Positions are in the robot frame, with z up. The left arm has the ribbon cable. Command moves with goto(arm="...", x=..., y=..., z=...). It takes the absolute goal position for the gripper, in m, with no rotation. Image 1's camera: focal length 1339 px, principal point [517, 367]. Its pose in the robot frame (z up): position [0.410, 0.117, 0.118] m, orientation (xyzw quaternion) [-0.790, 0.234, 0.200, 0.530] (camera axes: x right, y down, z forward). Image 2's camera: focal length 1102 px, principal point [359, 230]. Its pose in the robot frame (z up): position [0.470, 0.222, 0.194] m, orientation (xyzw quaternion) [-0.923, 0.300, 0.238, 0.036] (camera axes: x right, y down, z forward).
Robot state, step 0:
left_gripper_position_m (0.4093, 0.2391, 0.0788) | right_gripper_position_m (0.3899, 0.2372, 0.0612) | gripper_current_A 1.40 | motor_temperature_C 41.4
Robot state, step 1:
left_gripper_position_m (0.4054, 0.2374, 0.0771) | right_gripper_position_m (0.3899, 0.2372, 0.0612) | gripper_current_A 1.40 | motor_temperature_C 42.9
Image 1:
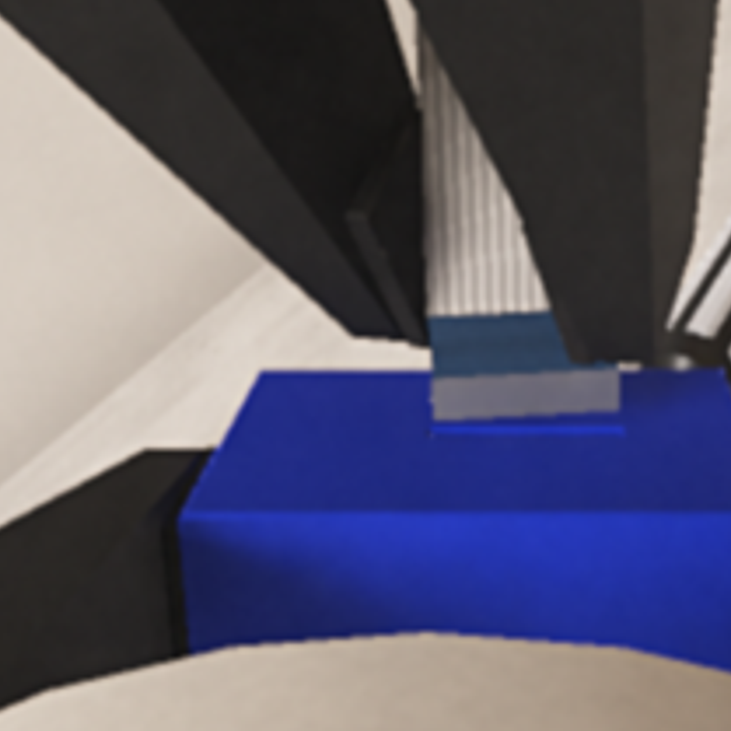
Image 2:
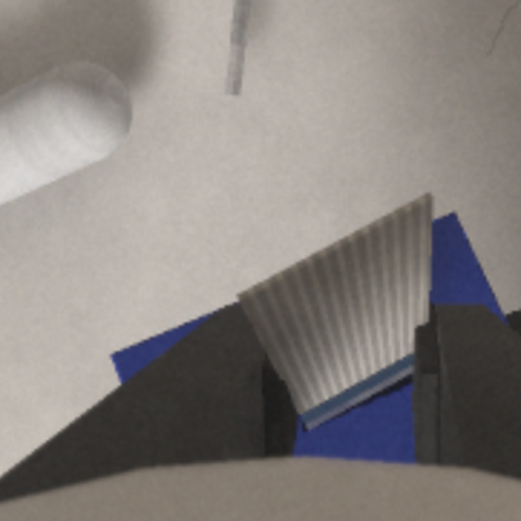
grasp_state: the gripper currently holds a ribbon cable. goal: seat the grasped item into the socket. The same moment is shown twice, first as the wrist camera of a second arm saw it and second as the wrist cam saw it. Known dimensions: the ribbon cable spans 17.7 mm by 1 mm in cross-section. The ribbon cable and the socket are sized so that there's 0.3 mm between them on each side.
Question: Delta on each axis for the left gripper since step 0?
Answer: (-0.0039, -0.0017, -0.0017)
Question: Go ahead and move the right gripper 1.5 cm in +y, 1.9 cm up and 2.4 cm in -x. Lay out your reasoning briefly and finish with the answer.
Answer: Now at (0.3899, 0.2372, 0.0612)
Move by (-0.0240, 0.0150, 0.0190)
x: 0.3899 - 0.0240 = 0.3659
y: 0.2372 + 0.0150 = 0.2522
z: 0.0612 + 0.0190 = 0.0802
=> goto(arm="right", x=0.3659, y=0.2522, z=0.0802)
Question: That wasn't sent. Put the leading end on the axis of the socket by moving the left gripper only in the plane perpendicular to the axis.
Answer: goto(arm="left", x=0.4053, y=0.2372, z=0.0771)
